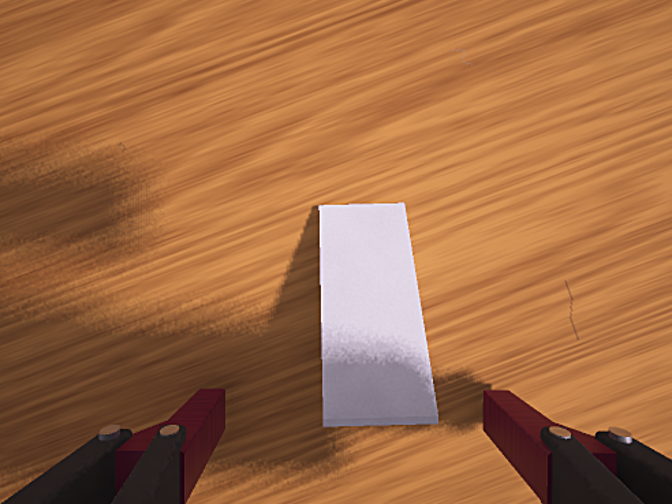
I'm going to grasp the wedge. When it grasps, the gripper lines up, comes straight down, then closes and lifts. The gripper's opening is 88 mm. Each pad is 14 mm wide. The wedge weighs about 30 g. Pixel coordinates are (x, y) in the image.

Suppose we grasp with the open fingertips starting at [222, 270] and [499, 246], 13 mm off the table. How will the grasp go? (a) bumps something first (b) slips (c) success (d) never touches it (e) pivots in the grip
c
